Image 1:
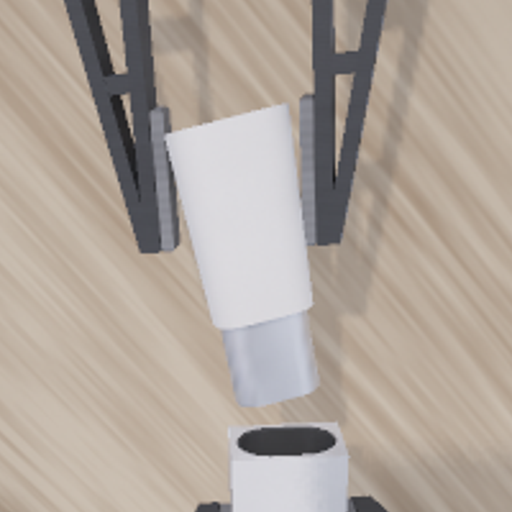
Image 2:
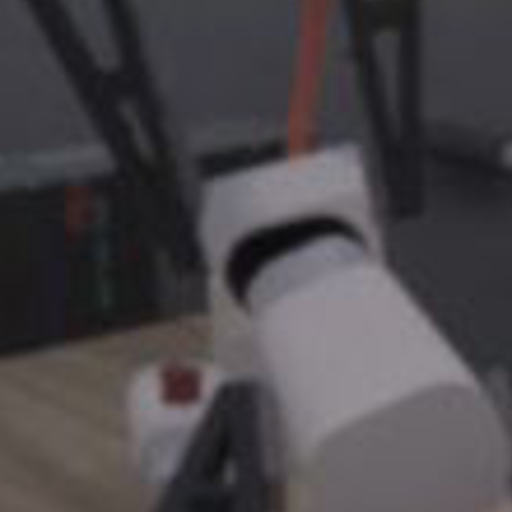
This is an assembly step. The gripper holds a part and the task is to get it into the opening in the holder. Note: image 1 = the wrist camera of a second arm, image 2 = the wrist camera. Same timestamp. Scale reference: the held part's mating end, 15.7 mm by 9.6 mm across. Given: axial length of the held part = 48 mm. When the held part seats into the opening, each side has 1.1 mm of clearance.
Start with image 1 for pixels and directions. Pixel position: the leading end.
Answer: (277, 394)
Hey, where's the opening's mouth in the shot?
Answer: (286, 440)
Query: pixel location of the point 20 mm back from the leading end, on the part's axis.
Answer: (257, 286)
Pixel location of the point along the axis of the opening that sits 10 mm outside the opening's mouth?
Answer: (286, 391)
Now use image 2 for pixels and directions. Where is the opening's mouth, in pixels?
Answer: (296, 266)
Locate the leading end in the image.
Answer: (308, 283)
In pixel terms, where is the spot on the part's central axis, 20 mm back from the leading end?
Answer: (346, 353)
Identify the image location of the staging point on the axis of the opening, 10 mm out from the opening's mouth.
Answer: (296, 292)
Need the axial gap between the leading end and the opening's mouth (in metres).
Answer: 0.0097
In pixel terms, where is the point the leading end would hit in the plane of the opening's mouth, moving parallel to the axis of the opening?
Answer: (307, 258)
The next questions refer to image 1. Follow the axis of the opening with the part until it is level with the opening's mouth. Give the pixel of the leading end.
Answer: (277, 442)
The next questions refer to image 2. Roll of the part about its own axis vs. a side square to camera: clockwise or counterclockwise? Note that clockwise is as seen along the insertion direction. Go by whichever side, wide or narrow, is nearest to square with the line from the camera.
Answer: clockwise
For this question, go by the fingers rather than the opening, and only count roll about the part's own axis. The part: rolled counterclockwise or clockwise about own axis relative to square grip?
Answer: counterclockwise
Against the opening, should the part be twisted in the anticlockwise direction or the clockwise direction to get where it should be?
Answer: clockwise
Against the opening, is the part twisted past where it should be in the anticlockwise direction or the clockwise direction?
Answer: anticlockwise
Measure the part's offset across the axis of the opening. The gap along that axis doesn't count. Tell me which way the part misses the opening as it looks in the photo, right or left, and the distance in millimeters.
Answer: Right, 1.5 millimeters
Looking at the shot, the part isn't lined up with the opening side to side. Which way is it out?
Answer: Right
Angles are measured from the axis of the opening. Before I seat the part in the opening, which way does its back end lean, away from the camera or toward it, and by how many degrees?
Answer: Away from the camera, by 5 degrees.
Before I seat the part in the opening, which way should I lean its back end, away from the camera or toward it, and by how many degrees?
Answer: Toward the camera, by 5 degrees.
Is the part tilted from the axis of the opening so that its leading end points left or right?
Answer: left
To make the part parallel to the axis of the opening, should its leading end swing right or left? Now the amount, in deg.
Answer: 12° right
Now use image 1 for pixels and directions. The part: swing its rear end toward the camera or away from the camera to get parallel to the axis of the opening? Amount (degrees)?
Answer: 7° toward
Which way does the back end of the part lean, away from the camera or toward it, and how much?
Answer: Away from the camera, 7 degrees.
